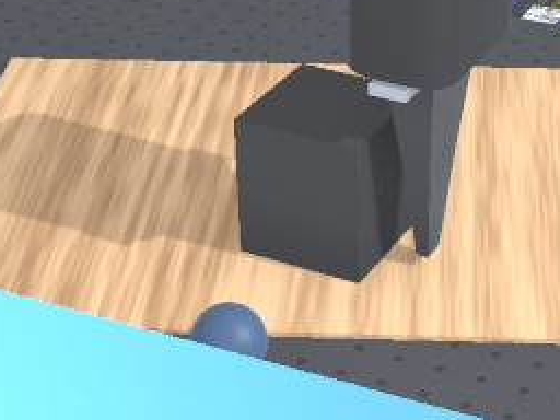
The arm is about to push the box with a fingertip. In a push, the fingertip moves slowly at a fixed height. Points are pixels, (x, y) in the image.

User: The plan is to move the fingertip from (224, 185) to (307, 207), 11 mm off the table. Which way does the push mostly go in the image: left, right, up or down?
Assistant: right

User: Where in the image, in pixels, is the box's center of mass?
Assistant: (329, 170)

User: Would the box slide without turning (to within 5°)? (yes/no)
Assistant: yes
